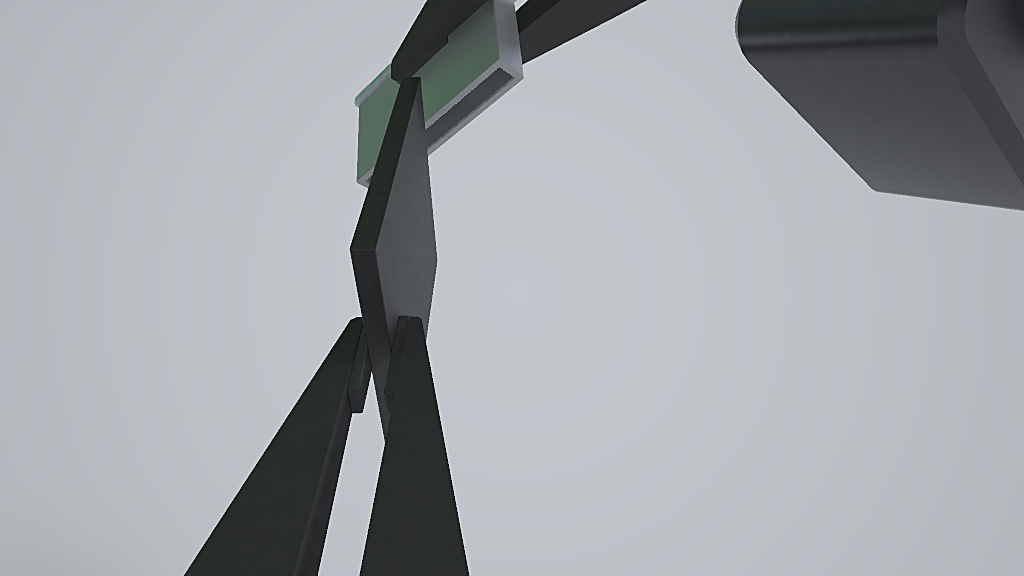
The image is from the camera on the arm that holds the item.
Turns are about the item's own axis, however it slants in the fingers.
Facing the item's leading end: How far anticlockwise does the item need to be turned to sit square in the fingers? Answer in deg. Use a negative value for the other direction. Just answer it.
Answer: 0
